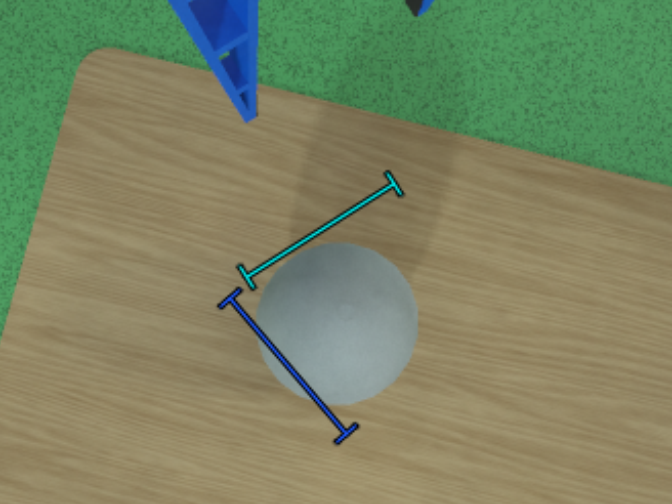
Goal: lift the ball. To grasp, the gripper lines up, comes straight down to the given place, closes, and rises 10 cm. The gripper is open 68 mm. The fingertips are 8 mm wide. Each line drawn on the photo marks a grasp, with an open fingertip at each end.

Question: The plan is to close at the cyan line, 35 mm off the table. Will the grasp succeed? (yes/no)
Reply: no
